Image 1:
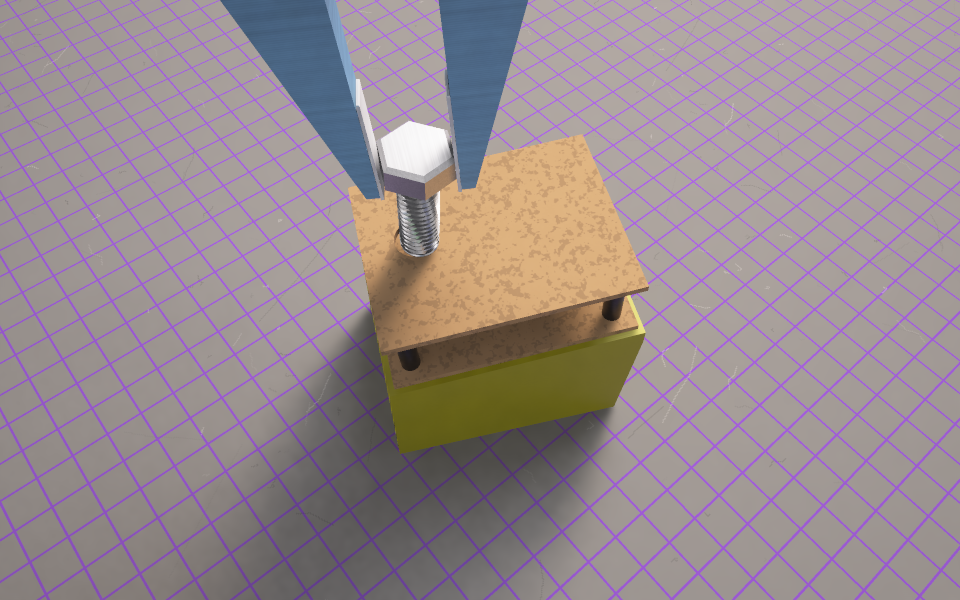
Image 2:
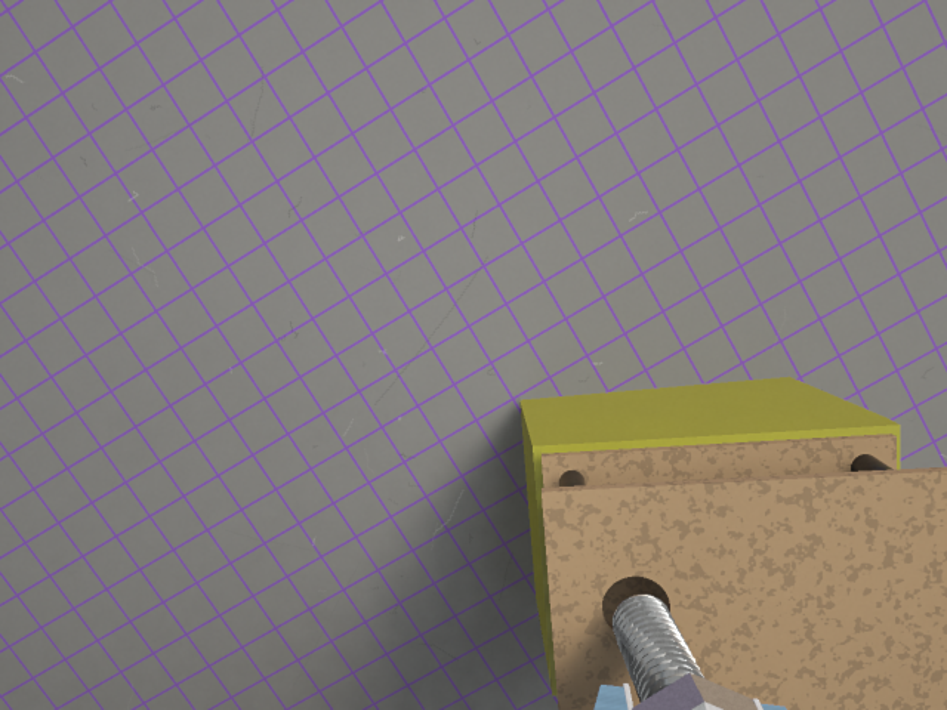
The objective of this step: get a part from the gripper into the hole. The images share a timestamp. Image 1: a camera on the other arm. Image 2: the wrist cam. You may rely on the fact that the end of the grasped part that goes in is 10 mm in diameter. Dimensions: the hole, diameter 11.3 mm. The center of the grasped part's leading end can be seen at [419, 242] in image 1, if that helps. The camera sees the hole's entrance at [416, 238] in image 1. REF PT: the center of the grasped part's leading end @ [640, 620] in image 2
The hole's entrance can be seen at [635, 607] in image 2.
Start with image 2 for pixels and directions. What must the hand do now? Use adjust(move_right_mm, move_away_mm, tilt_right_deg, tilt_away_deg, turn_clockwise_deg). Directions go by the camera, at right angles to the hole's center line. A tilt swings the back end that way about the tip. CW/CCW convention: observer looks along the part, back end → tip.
adjust(-0.2, -2.0, -6, -2, 0)
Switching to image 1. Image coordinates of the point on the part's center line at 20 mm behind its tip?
[417, 190]
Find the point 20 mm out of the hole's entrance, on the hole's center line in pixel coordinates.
[404, 186]
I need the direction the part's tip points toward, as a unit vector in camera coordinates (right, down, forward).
[-0.05, 0.52, 0.86]
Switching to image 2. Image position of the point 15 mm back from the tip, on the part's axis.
[665, 676]
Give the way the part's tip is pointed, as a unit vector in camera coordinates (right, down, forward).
[-0.01, -0.17, 0.98]
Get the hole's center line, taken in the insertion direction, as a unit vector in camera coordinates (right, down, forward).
[0.09, -0.16, 0.98]
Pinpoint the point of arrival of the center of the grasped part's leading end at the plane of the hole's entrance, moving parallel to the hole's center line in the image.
[640, 618]
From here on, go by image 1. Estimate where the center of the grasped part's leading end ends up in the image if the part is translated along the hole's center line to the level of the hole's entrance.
[420, 243]
